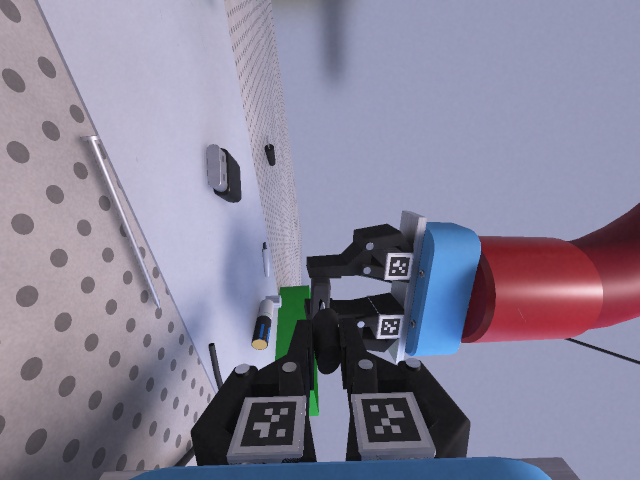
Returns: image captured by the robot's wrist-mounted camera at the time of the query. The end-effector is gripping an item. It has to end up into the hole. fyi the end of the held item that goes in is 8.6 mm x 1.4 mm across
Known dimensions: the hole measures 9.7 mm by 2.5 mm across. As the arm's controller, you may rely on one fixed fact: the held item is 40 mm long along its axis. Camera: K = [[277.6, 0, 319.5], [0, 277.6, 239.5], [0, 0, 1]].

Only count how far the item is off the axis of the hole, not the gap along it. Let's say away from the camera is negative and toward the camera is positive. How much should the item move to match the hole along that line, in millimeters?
-6.3 mm
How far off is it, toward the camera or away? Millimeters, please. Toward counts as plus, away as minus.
+6.3 mm
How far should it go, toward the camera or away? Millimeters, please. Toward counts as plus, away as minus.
-6.3 mm
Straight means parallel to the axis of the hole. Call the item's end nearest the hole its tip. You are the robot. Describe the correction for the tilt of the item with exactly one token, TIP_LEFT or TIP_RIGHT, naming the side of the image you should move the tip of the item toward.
TIP_RIGHT
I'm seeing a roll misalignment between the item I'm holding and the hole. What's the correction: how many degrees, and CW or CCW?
13° CCW
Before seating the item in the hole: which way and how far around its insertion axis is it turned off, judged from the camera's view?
clockwise 13°
